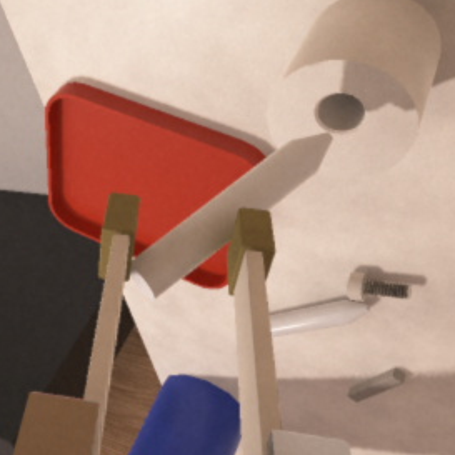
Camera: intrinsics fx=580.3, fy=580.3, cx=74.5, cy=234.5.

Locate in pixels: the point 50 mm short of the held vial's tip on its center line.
(216, 223)
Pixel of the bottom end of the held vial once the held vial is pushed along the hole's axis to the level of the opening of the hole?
(339, 112)
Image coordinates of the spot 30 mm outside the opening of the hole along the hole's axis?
(317, 167)
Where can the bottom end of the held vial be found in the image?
(328, 136)
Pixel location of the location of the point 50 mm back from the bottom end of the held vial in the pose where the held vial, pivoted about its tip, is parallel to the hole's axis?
(284, 239)
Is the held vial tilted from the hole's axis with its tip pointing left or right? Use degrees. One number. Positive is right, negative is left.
25
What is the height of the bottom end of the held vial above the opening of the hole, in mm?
15 mm
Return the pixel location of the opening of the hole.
(340, 114)
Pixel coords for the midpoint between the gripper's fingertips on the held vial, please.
(184, 226)
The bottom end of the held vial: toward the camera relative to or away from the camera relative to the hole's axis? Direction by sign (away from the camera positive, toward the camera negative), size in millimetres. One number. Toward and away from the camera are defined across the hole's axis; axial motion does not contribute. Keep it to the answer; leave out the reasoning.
-1
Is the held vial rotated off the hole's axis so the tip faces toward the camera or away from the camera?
Toward
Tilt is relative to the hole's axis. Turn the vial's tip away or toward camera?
away
